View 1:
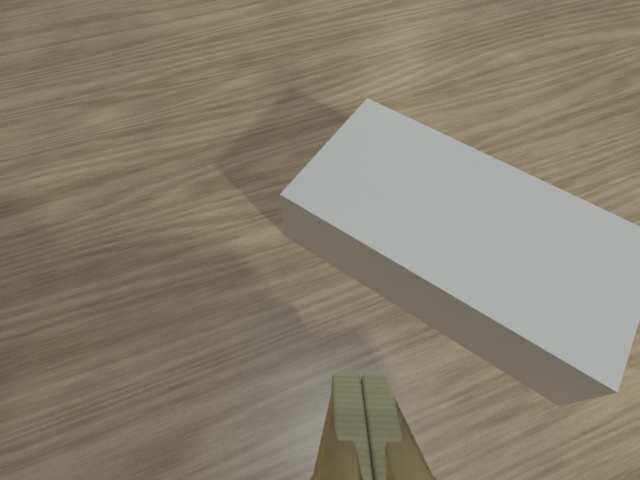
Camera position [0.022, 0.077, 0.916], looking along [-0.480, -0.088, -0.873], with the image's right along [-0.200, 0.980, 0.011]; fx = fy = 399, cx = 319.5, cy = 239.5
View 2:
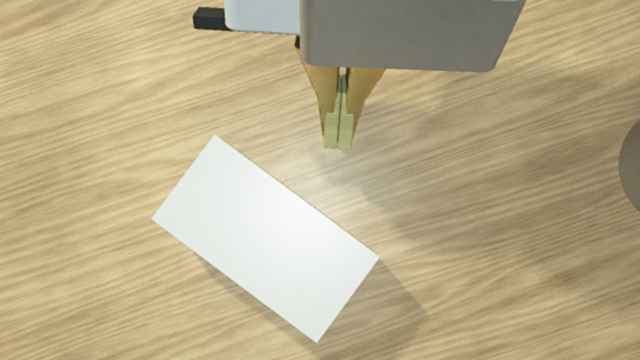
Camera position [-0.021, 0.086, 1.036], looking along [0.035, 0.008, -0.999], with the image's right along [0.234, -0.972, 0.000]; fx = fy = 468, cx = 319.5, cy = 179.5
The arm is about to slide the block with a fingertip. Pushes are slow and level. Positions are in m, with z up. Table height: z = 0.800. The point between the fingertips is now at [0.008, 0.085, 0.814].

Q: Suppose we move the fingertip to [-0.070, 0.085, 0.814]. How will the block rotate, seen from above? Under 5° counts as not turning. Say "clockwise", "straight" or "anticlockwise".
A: clockwise
